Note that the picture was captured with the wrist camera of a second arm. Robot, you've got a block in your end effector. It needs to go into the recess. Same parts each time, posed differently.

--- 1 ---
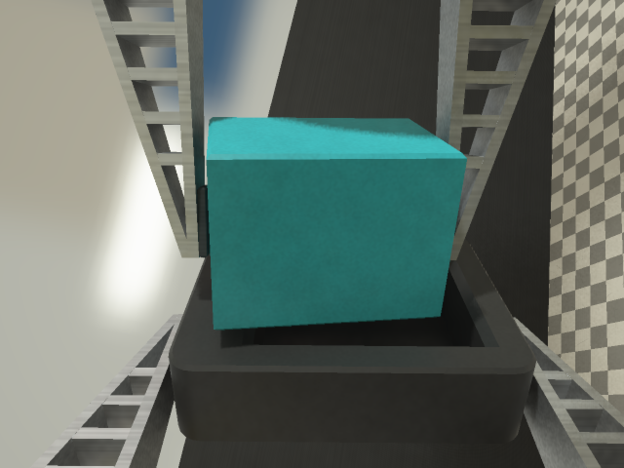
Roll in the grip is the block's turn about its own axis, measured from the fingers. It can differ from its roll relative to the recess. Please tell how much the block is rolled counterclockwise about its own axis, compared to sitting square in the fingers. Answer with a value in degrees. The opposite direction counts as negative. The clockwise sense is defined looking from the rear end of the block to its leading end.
+9

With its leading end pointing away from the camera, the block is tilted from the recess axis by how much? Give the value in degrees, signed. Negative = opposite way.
-2

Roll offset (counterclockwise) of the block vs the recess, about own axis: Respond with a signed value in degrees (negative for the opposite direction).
+9

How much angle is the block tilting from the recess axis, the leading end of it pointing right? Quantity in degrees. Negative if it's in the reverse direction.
-2
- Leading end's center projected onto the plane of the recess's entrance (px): (317, 297)

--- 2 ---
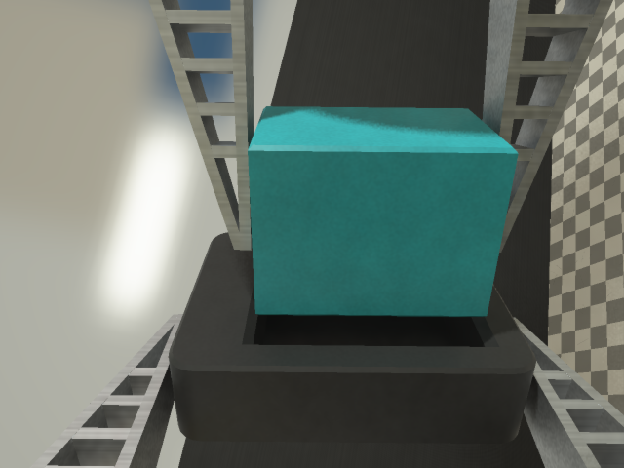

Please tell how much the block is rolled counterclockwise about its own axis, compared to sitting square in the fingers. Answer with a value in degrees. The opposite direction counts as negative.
0

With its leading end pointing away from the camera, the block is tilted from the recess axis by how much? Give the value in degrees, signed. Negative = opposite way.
0

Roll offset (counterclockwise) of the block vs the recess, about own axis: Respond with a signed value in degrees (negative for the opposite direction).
0

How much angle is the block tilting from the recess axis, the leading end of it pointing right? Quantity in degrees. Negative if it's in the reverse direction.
0
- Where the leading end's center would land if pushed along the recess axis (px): (363, 296)

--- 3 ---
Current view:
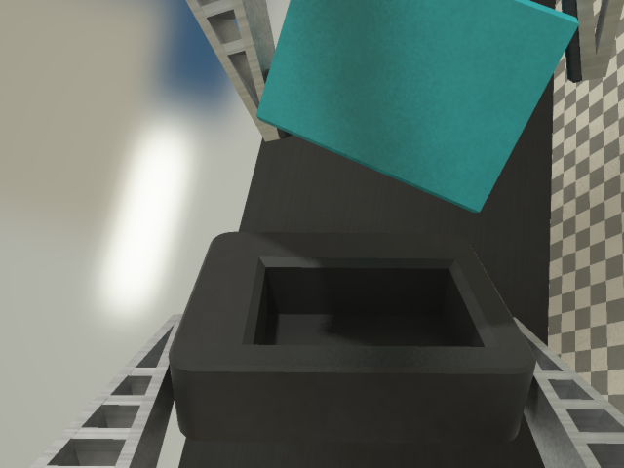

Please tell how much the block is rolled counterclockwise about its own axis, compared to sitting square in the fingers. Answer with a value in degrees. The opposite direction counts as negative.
+4

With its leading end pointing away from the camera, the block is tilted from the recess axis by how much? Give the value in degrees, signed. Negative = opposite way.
-3

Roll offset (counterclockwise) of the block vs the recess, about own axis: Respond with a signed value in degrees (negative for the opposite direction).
-18

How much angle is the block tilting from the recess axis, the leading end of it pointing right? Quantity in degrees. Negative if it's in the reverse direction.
-18
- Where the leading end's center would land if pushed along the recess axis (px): (368, 279)

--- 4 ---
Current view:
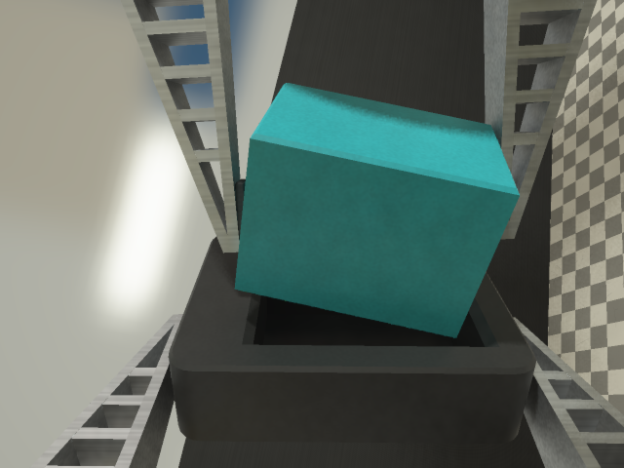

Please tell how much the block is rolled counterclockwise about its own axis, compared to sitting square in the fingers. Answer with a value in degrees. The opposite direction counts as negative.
-9

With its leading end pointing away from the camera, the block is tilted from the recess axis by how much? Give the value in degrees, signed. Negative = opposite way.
+7

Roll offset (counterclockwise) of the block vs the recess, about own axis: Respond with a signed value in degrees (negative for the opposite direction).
-7

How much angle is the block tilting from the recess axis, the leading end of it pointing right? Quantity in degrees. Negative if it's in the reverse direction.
-9
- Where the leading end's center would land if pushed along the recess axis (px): (349, 291)

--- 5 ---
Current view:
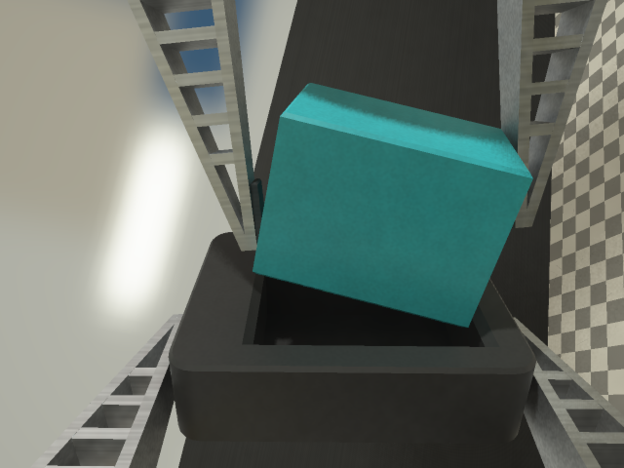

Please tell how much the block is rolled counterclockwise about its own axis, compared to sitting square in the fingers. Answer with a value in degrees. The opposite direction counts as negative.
-9

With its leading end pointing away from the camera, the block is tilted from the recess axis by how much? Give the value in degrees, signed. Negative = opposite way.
0

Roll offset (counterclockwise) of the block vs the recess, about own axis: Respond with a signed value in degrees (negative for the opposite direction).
-8

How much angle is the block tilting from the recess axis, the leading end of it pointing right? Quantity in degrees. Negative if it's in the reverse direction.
-11
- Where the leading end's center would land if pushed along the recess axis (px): (361, 284)

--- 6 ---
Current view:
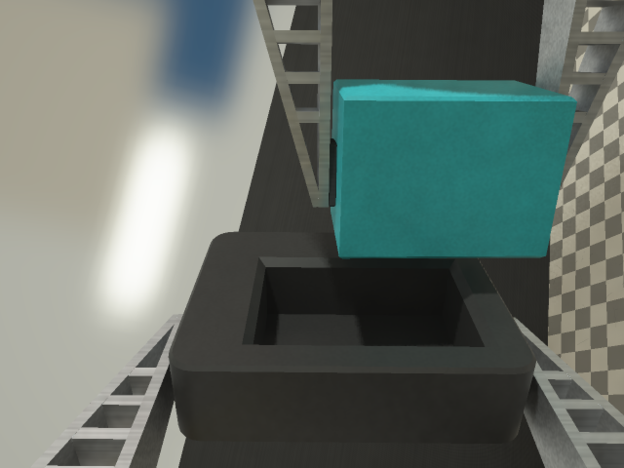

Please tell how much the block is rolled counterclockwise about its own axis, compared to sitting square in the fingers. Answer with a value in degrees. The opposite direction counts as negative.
0

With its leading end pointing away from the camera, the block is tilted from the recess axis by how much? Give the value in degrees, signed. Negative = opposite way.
-4

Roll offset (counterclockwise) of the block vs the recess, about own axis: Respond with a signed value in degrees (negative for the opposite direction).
+2

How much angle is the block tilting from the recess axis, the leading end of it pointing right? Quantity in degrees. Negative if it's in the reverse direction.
+1
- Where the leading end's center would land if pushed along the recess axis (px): (422, 264)

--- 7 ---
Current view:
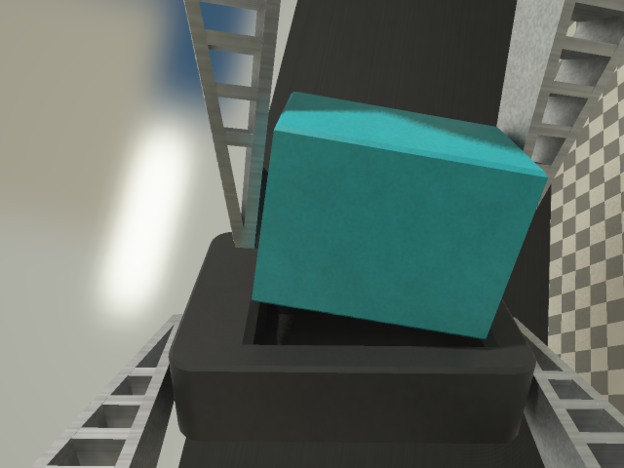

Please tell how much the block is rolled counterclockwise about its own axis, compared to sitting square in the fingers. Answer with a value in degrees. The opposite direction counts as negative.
-14

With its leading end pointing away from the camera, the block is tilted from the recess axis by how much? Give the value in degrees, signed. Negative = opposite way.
-1

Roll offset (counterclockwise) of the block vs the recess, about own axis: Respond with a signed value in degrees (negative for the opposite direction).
-3

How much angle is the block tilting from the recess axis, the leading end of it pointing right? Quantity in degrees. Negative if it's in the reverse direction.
-9
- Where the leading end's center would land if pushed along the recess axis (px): (364, 302)

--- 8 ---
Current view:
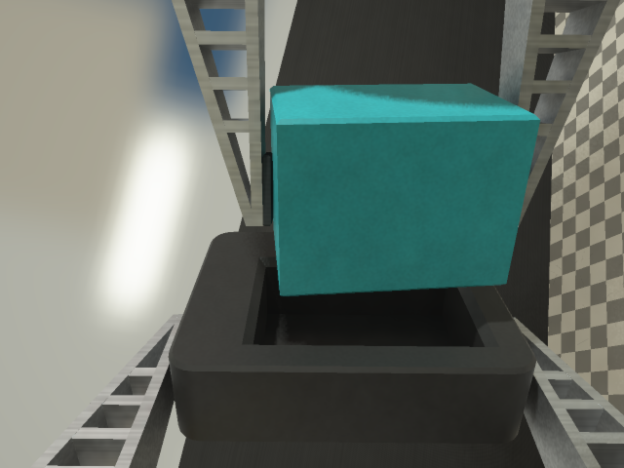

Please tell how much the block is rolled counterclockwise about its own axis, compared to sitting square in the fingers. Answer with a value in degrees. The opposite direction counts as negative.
+6

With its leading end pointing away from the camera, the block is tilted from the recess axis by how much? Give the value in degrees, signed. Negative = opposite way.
0

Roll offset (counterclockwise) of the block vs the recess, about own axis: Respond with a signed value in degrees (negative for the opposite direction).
+6

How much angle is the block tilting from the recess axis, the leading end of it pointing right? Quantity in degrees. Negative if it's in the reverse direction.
0
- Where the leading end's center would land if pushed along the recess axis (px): (375, 290)
